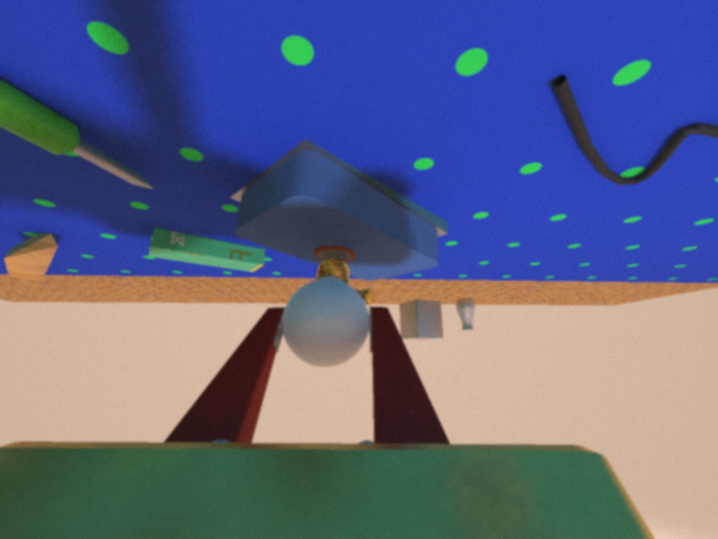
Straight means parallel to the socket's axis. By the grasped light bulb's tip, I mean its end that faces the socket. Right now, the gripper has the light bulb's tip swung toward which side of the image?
Right

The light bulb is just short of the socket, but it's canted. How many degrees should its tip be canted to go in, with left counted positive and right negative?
+2°

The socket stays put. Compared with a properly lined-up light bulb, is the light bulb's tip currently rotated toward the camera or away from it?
The tip is rotated 37° away from the camera.
